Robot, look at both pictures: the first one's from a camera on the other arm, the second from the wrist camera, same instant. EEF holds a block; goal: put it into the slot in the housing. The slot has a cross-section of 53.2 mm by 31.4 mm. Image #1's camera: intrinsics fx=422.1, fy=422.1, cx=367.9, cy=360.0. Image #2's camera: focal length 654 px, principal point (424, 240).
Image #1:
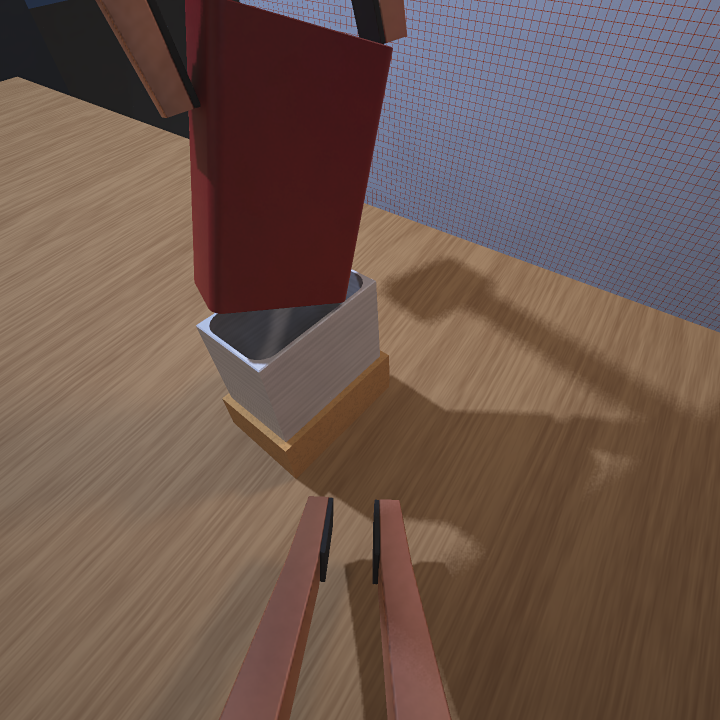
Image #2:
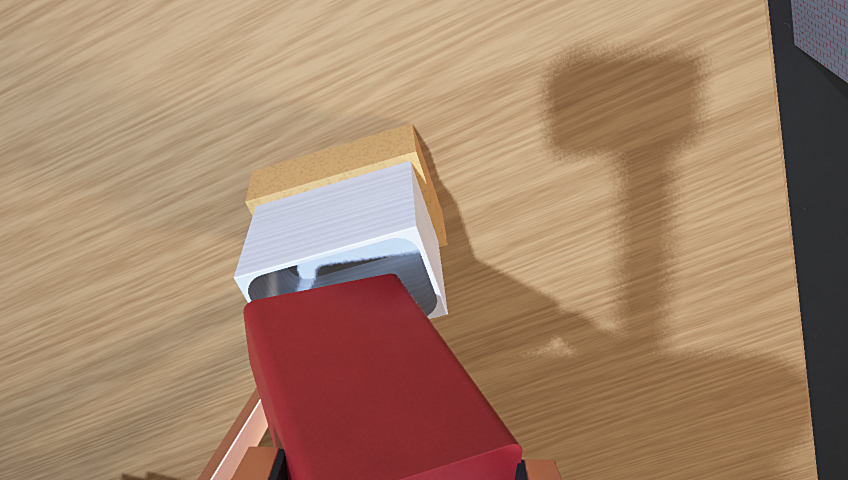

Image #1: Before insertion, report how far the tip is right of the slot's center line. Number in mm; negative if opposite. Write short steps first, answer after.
Tip at (272, 290), slot at (288, 301)
Gap along the axis ≈ 8.5 mm
Pushed straight in, it lands at (278, 309)
Its miss has a component of 12.4 px left
Scale that way ≈ 2.87 px/mm
Offset = 12.4 / 2.87 = 4.3 mm
Answer: -4.3
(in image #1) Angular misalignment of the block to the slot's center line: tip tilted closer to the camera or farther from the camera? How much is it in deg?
9° closer
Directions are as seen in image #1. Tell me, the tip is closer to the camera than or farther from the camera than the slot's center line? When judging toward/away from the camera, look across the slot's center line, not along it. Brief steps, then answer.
Image #1: tip at (272, 290), slot at (288, 301)
Image #2: tip at (326, 320), slot at (344, 297)
Let g be the gap along the axis, d the offset away from image #1's camera, and s the offset to the right in image #1
s ≈ -4.3 mm
In image #1 it looks 4.7 mm out along the axis: 0.78 g + 0.63 d + 0.01 s = 4.7
In image #2 it looks 7.1 mm out along the axis: 0.62 g - 0.78 d + 0.11 s = 7.1
Solving: g = 8.5 mm, d = -3.0 mm
Answer: Closer
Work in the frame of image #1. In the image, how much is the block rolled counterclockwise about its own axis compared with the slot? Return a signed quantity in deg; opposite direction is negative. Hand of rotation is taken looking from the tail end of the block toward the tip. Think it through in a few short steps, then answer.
Across its tip, its midline runs from (201, 295) to (333, 286)
Matched to the slot, that would run from (212, 307) to (321, 277)
So it's rolled about 19° clockwise
Answer: -19
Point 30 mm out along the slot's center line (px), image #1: (269, 225)
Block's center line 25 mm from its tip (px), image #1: (278, 216)
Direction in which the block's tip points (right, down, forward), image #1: [-0.20, 0.81, 0.55]
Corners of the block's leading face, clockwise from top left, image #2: (241, 301), (399, 271), (398, 336), (250, 371)
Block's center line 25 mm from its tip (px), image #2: (351, 373)
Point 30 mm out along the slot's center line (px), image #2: (338, 368)
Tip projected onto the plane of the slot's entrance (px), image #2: (327, 302)
